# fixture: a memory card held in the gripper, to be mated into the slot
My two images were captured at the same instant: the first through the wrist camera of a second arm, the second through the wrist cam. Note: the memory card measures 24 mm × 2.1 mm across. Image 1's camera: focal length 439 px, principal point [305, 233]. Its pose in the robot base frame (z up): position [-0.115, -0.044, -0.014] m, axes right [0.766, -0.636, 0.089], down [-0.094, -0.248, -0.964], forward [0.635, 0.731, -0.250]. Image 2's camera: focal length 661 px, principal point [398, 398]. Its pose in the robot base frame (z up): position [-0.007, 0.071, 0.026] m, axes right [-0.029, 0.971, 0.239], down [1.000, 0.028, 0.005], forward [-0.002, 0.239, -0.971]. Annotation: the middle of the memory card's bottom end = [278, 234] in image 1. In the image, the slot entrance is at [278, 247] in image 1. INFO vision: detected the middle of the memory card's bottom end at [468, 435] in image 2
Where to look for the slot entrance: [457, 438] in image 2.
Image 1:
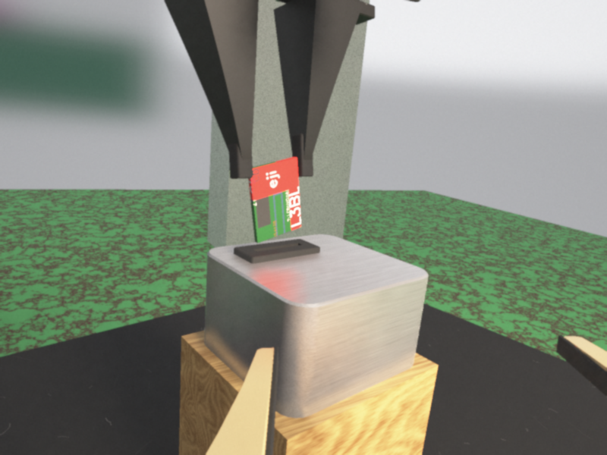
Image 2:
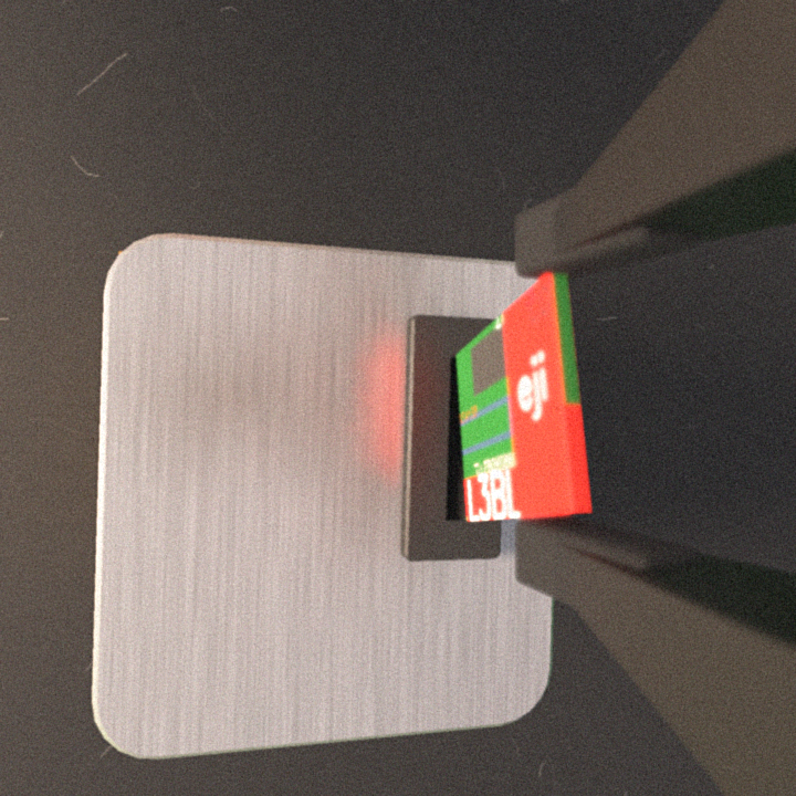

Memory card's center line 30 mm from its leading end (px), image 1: [273, 167]
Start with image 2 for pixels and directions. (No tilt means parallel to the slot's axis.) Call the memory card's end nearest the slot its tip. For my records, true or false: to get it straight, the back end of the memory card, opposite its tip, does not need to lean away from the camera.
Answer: False
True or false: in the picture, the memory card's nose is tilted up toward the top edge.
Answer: False
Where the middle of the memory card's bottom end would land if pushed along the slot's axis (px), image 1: [277, 247]
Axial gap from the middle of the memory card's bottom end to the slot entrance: 6.1 mm
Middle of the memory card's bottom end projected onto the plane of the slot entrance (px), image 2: [454, 433]
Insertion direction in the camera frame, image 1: [-0.09, 0.96, 0.25]
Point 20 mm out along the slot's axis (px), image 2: [510, 449]
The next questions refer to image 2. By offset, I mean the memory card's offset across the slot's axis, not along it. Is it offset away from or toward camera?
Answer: Toward
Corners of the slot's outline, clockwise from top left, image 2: [450, 356], [469, 357], [465, 520], [445, 520]
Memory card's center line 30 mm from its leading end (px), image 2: [561, 392]
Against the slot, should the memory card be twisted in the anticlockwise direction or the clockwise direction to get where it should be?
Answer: clockwise
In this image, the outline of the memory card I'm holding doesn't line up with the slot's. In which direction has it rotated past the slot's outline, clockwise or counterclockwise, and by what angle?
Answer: Counterclockwise, 1.6°.
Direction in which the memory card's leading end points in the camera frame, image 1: [0.05, 0.92, 0.40]
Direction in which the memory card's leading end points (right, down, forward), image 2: [-0.21, 0.20, 0.96]
